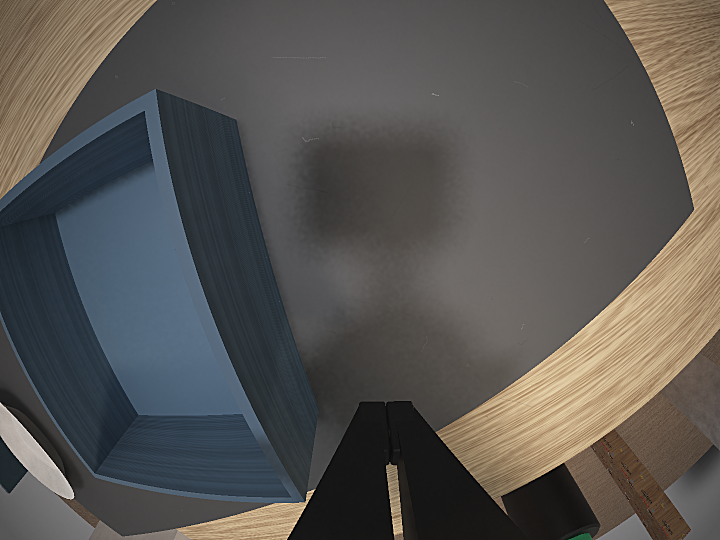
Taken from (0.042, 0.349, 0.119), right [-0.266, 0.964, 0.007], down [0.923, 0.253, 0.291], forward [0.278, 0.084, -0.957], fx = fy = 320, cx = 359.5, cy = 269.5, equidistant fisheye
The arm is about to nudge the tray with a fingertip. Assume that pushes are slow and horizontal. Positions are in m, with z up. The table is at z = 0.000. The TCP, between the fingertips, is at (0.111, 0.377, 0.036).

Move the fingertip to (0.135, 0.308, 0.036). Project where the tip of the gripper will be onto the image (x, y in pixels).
(187, 406)

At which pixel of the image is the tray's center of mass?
(139, 324)

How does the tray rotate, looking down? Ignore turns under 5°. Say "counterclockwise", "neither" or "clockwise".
clockwise
